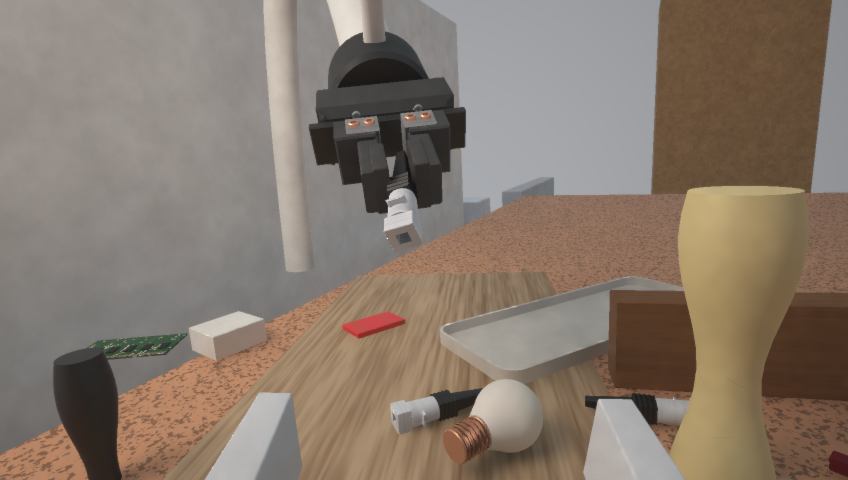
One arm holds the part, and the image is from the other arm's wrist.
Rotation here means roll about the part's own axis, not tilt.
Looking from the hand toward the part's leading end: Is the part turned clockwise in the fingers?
yes
